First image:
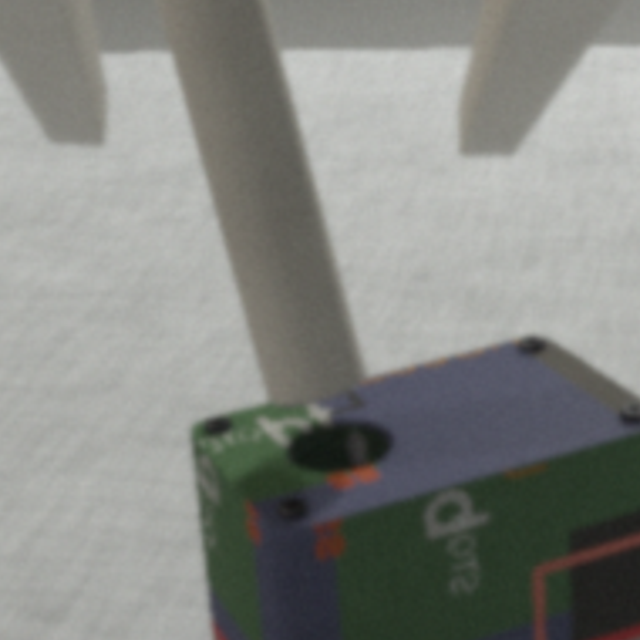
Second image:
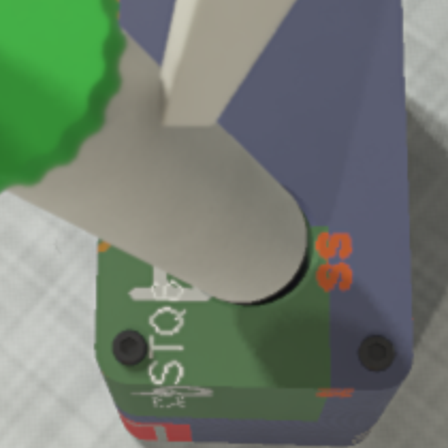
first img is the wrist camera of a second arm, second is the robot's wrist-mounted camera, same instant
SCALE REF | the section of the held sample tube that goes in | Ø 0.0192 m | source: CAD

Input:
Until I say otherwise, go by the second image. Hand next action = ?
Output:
Tilt the held sample tube's tail end 12.8 degrees right and 5.6 degrees up in the image, pivoting on its bottom. Move the held sample tube 1.3 mm right and 2.4 mm up in the image. Then slide it straight in.
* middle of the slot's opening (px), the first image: (337, 444)
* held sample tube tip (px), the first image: (318, 389)
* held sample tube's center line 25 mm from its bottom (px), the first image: (283, 262)
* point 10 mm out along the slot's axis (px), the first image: (333, 396)
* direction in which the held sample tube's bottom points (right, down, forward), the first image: [0.26, 0.95, 0.16]
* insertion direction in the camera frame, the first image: [0.08, 0.94, 0.33]
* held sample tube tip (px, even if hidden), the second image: (242, 238)
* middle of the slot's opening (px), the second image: (249, 242)
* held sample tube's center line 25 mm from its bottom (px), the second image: (204, 211)
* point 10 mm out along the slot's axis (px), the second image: (250, 225)
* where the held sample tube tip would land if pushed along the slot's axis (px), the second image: (241, 257)
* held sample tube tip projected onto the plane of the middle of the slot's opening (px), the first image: (322, 445)

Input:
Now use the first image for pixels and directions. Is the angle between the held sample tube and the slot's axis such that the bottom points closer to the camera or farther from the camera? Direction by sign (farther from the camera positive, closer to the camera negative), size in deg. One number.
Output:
-9.3

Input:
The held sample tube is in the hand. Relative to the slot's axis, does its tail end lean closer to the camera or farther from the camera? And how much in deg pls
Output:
9.3 degrees farther
